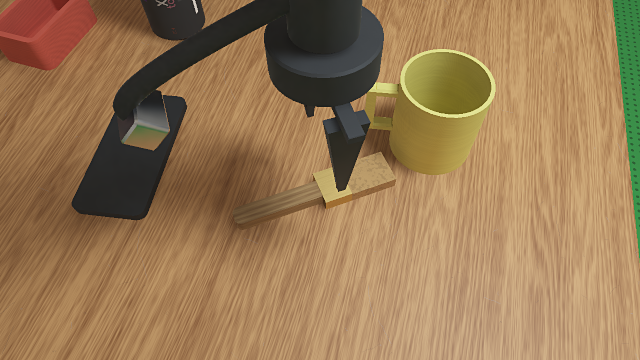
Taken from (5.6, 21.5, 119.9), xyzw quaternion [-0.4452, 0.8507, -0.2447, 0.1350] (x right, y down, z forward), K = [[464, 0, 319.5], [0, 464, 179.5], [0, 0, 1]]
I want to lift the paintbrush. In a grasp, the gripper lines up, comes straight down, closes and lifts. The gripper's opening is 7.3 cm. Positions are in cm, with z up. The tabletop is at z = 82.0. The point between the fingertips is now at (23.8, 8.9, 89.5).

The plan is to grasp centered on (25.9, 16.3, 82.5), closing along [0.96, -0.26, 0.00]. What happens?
It's held firmly, and lifts cleanly.
